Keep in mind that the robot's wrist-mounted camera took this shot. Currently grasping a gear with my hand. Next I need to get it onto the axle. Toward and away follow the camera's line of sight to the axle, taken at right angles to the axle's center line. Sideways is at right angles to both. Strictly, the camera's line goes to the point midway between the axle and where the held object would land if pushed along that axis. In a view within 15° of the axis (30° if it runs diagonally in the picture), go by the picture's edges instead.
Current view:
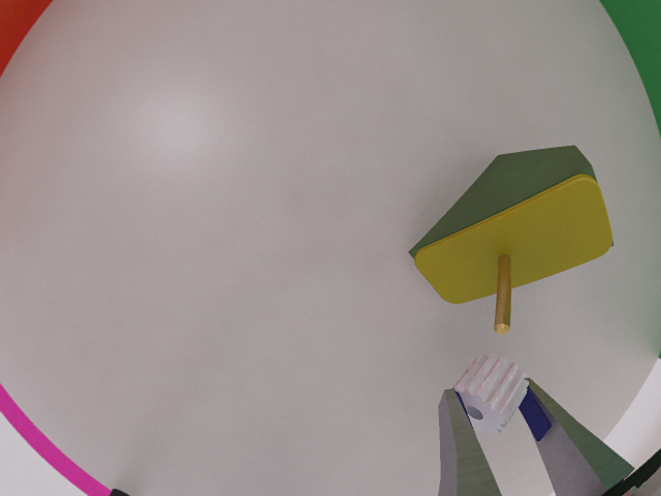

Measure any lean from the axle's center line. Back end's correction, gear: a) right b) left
a
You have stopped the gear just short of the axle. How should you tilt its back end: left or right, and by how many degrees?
Right, 22°
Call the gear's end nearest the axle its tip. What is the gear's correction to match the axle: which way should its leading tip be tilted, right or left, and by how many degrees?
Left, 22 degrees
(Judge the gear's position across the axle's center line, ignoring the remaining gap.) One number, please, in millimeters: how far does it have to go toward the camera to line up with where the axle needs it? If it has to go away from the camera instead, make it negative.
-1.9 mm
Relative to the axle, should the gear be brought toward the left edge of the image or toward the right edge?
It should be brought toward the left edge.
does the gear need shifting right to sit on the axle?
no
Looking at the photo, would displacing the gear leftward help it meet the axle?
Yes
